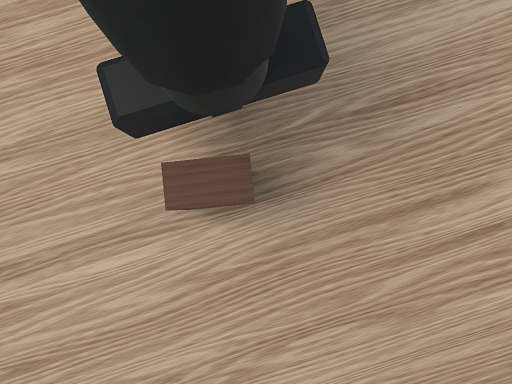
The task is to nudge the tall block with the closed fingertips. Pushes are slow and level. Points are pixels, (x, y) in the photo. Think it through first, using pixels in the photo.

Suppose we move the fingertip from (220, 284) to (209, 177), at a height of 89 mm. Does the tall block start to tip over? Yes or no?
Center of mass: (216, 186)
The push is 89 mm up, and the edge of the base is 12 mm past the center of mass.
Tipping takes table friction over about 0.1, and most tables have more.
Answer: Yes
